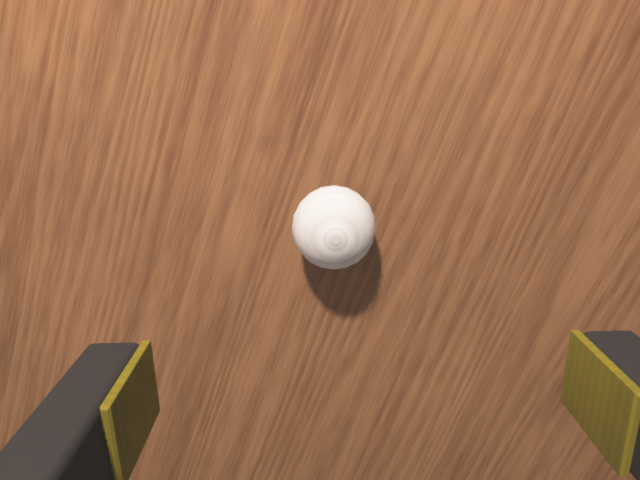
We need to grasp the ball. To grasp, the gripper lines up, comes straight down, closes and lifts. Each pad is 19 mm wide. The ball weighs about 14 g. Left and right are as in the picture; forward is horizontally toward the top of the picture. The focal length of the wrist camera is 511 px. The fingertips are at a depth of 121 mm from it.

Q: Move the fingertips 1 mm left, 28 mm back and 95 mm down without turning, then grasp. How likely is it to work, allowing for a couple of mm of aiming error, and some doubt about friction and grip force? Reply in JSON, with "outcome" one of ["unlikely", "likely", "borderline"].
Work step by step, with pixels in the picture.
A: Open fingertips: [223, 309] and [448, 304]
Their height above the table: 27 mm
Way in: clear.
Between the pads: nothing. They close 8 mm to the side of it.
Answer: {"outcome": "unlikely"}
